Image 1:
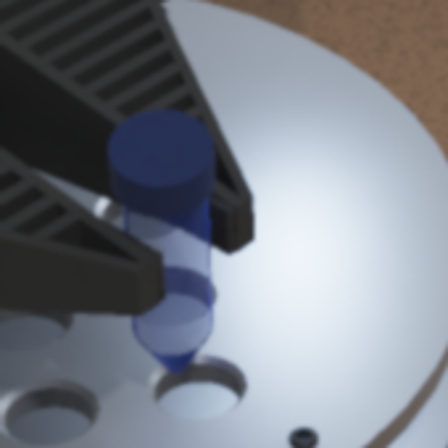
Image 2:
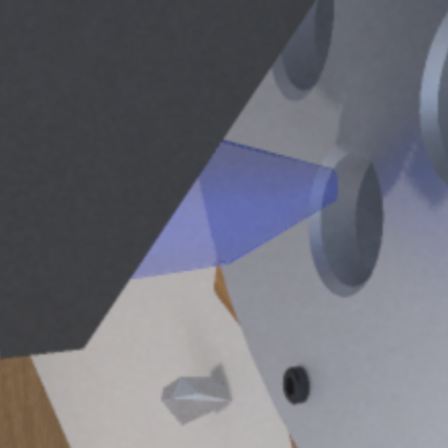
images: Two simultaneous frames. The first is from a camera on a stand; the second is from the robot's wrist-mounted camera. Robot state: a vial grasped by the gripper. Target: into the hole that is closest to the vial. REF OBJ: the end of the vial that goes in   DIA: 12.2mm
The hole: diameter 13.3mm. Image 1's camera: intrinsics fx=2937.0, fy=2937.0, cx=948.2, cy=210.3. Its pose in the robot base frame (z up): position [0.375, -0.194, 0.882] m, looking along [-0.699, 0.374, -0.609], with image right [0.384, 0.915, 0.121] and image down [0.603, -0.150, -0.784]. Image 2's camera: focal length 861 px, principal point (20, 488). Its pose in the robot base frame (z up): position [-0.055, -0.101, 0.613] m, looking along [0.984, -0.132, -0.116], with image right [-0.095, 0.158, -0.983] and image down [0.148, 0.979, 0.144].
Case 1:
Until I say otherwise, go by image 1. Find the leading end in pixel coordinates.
(175, 366)
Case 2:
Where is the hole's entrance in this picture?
(197, 386)
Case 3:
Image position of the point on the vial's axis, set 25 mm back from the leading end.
(169, 266)
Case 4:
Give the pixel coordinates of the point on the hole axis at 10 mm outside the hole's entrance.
(195, 338)
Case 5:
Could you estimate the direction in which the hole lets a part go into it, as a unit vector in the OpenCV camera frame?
[-0.12, 0.78, 0.61]
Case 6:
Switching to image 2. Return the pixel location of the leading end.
(333, 185)
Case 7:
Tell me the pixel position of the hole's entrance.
(342, 222)
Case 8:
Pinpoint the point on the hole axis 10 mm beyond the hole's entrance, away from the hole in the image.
(250, 232)
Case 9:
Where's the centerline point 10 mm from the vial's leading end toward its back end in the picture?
(232, 201)
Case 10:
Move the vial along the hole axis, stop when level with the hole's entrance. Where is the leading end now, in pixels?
(352, 183)
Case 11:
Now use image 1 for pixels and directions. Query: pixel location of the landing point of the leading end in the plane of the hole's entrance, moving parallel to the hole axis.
(176, 375)
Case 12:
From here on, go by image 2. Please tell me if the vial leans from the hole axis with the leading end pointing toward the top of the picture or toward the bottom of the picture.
Up
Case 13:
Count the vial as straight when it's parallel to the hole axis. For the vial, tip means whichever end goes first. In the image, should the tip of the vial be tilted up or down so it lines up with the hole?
down
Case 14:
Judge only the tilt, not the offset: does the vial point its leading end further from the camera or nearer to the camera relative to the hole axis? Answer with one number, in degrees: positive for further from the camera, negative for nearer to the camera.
-12
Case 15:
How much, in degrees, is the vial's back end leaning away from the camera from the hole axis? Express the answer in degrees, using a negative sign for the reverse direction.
12
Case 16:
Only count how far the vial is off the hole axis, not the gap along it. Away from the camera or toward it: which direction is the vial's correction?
Away from the camera.
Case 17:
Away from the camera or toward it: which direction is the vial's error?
Toward the camera.
